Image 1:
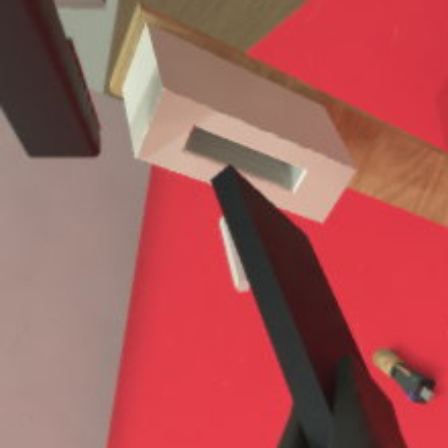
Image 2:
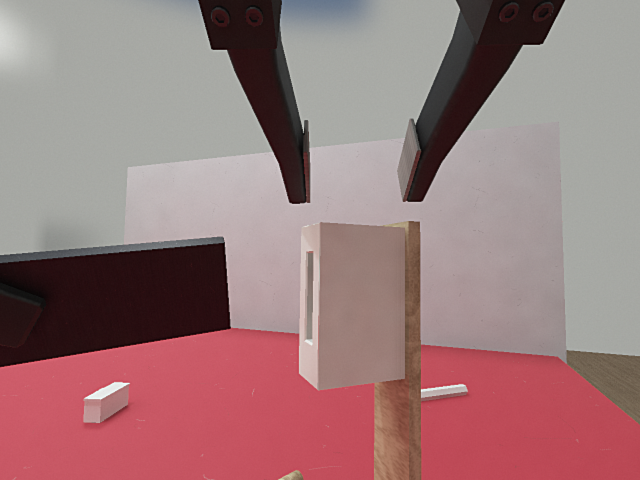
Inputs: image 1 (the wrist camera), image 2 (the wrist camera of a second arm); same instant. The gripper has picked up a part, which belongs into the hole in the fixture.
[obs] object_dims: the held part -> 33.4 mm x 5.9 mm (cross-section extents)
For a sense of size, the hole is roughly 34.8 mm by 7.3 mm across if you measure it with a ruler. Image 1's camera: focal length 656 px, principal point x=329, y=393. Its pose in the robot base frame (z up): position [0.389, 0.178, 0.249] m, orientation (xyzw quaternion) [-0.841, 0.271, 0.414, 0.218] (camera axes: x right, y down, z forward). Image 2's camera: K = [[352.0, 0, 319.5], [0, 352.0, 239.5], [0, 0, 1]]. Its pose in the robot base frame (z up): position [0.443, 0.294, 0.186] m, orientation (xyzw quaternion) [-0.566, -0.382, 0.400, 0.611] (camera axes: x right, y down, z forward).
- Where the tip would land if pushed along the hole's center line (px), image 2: x=313, y=283
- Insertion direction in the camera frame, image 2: [0.92, 0.04, 0.39]
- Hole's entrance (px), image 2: x=308, y=296
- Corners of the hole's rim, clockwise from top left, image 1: x=195, y=127, x=305, y=170, x=293, y=191, x=184, y=150
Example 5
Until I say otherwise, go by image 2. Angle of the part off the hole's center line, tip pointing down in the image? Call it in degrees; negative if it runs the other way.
-7
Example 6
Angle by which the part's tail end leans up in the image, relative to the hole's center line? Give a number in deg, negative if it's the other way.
-7
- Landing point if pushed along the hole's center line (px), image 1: x=236, y=139
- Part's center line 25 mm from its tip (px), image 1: x=294, y=285
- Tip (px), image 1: x=262, y=209
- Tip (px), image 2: x=227, y=283
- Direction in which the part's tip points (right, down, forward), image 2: [0.94, -0.09, 0.32]
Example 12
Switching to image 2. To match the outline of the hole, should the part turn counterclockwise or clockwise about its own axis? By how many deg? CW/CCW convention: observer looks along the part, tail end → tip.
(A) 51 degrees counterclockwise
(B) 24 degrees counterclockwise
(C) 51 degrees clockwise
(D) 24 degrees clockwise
B
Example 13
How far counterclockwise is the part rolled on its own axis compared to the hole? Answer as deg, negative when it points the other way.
-24
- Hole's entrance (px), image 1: x=247, y=161
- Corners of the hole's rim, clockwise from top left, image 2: x=306, y=253, x=313, y=252, x=311, y=343, x=304, y=339
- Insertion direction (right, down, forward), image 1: [-0.28, -0.76, 0.59]
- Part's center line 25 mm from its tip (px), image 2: x=148, y=293
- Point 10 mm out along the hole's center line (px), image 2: x=284, y=297
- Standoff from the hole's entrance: 32.5 mm
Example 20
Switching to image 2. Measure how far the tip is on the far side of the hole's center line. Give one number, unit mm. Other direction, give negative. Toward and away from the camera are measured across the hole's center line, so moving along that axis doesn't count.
-5.3
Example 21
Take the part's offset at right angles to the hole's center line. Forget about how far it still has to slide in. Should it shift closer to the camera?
No
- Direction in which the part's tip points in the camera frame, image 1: [-0.33, -0.82, 0.47]
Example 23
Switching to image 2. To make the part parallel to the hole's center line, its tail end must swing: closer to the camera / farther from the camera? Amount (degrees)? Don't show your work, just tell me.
5 degrees closer
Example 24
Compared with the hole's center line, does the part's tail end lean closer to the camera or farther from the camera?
Farther
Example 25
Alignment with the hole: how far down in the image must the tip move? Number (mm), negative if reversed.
5.2
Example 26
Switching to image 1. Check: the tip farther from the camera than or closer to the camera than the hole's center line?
Closer
